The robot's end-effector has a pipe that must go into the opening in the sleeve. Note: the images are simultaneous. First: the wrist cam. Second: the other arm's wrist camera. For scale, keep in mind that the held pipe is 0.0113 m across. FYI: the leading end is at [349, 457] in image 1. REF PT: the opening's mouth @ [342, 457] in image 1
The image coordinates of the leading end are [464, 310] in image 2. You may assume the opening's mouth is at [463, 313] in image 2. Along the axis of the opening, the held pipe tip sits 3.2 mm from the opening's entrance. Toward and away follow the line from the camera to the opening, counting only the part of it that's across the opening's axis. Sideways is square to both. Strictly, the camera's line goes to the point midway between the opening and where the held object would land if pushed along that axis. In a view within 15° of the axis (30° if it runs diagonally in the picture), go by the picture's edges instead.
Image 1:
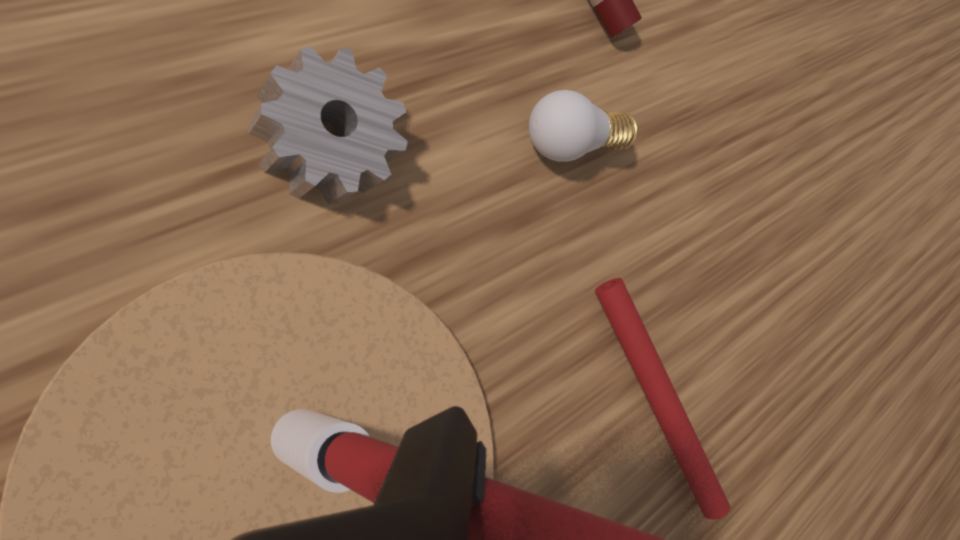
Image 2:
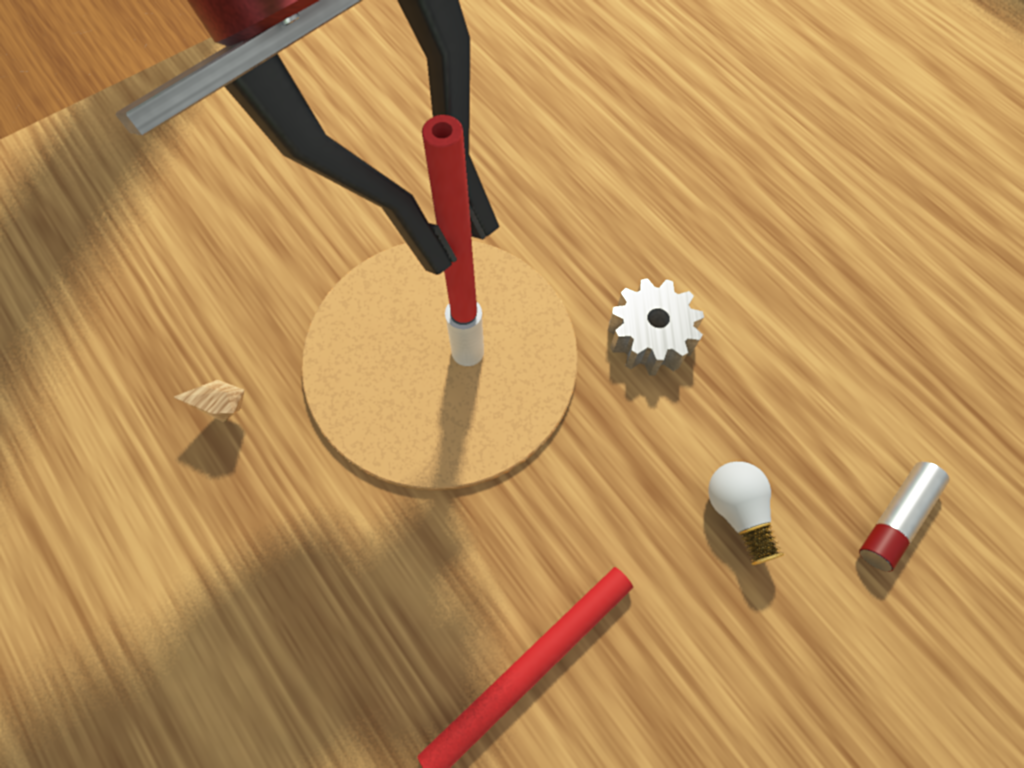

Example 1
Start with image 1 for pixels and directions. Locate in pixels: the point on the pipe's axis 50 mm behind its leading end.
[456, 506]

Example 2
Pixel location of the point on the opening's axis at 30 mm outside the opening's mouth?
[392, 481]

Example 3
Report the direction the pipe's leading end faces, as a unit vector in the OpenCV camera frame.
[-0.52, 0.10, 0.85]

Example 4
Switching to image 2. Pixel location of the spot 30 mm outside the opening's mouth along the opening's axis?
[459, 275]

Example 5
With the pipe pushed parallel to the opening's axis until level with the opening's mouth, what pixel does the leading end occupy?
[464, 314]

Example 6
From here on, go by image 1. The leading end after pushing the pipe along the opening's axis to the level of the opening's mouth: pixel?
[345, 455]

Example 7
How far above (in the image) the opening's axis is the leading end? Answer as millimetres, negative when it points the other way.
0.6

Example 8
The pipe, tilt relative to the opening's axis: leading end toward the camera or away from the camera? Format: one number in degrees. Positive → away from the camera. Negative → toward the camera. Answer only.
-1

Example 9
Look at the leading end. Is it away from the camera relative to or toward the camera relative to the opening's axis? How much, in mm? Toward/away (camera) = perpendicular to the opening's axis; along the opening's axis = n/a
Away, 0.4 mm

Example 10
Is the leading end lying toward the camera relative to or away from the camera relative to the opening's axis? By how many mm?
Away, 0.4 mm

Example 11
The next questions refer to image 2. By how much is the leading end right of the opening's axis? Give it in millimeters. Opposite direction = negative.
0.3

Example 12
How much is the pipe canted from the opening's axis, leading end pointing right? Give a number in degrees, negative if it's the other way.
0
